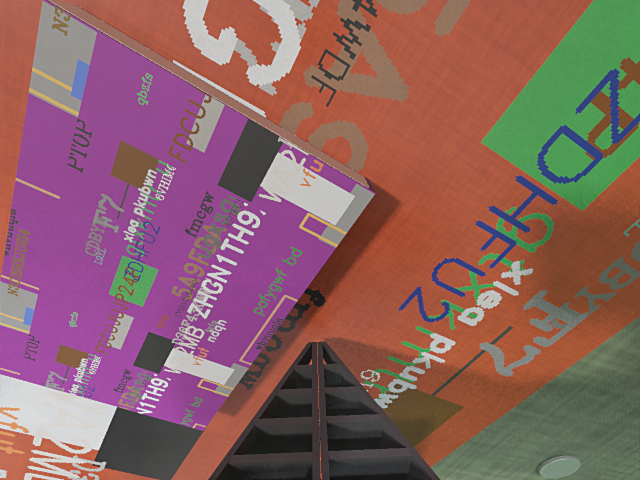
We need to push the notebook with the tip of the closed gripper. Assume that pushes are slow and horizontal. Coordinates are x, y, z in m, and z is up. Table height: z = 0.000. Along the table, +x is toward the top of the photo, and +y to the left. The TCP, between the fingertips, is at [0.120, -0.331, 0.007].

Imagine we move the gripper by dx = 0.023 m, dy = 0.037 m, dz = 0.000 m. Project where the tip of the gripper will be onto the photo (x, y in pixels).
[216, 308]

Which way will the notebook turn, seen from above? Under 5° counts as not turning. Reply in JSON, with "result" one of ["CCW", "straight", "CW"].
{"result": "straight"}
